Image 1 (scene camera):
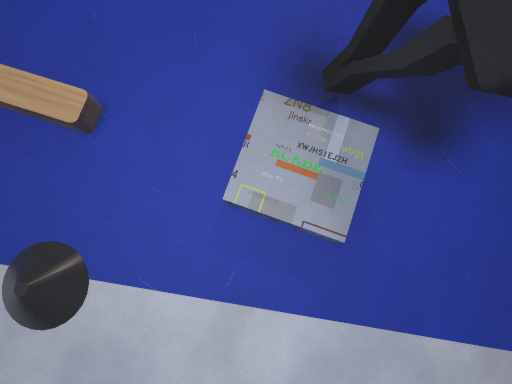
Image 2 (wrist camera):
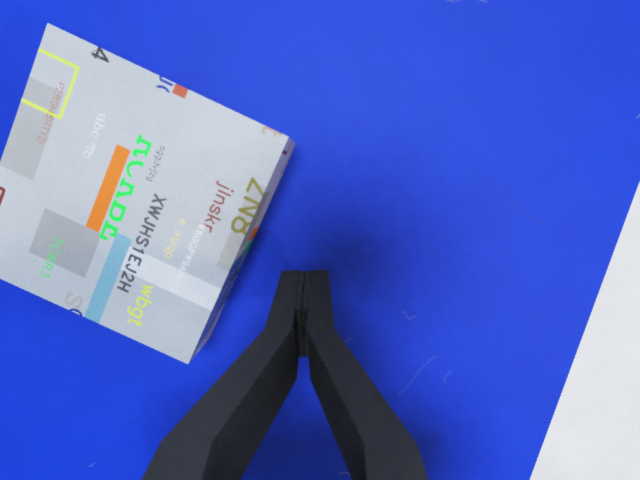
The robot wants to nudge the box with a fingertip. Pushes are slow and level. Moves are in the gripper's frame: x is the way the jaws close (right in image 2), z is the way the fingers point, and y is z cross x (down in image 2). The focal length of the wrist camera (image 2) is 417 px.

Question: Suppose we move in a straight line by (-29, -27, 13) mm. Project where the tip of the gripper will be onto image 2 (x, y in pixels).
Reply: (214, 205)

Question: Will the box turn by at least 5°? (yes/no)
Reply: yes
